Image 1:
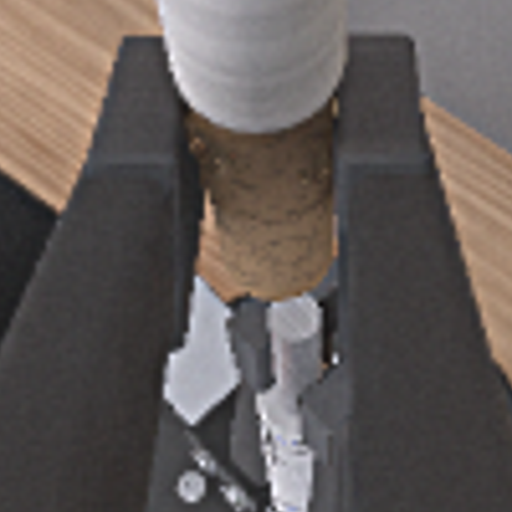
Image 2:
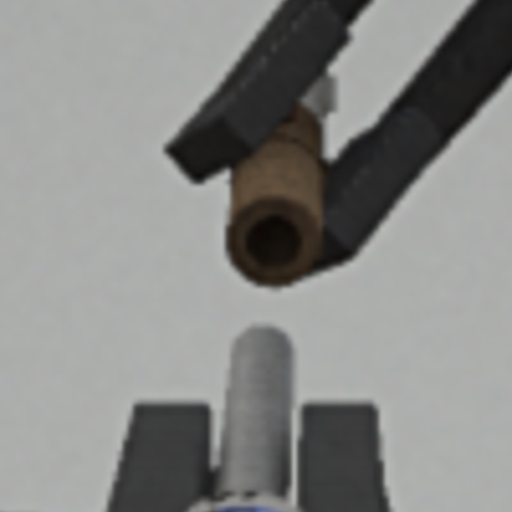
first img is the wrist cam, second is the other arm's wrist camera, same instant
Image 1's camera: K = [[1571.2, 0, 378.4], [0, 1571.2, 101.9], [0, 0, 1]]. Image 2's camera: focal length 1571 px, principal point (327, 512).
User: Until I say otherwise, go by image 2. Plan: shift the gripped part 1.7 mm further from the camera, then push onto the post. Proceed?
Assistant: Yes. It's already straight, so go ahead.
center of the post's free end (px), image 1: (294, 316)
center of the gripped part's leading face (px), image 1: (278, 248)
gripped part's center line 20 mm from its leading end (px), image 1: (269, 167)
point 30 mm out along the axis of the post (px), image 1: (289, 222)
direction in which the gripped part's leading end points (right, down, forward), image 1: [-0.03, 0.40, 0.92]
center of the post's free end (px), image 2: (263, 354)
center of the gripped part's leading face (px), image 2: (273, 242)
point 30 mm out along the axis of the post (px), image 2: (271, 249)
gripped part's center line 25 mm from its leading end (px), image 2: (277, 177)
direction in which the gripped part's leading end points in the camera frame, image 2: [0.01, 0.46, -0.89]
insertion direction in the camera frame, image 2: [0.01, 0.45, -0.89]
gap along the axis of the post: 27.0 mm
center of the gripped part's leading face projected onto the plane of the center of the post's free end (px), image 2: (266, 336)
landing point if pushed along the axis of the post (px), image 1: (284, 328)
